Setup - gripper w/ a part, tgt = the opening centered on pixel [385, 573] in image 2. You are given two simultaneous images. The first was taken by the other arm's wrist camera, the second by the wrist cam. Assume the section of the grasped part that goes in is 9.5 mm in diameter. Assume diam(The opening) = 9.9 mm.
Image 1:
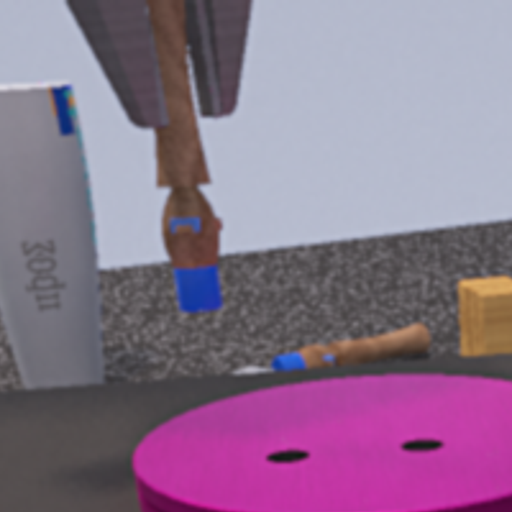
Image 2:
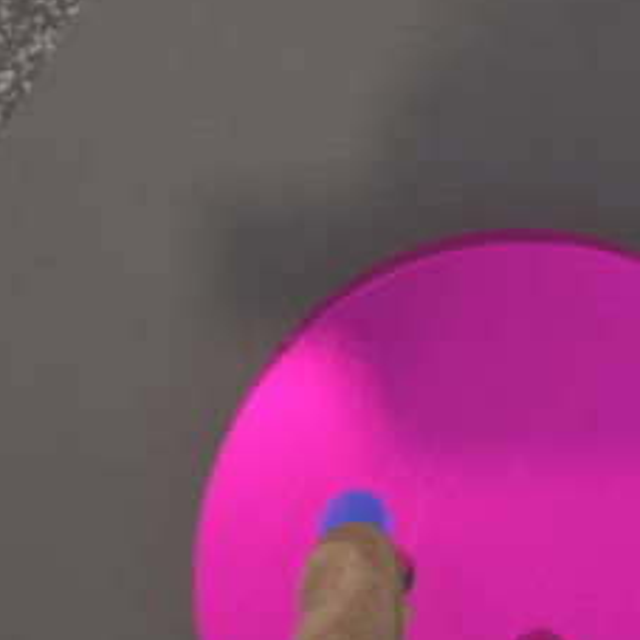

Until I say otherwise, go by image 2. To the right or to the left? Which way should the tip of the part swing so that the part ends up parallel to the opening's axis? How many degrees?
right, 1°

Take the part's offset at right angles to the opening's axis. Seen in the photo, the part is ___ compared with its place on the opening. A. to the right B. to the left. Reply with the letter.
B

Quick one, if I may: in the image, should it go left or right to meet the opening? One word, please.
right

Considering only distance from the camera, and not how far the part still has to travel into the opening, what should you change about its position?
Move it farther from the camera

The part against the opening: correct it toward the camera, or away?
away

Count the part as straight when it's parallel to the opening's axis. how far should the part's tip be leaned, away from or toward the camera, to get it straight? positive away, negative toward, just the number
-4°

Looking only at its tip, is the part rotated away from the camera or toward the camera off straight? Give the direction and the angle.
Away from the camera, 4°

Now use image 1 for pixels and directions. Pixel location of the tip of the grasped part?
(201, 309)

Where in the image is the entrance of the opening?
(288, 456)

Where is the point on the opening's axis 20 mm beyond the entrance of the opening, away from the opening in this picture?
(278, 366)

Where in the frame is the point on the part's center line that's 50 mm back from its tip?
(167, 64)

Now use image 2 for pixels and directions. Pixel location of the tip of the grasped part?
(353, 524)

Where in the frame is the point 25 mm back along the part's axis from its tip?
(348, 634)

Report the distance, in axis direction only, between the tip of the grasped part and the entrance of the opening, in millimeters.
29.6 mm

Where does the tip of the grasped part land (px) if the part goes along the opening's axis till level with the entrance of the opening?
(362, 424)

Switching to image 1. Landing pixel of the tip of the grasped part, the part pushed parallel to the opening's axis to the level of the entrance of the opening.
(217, 437)
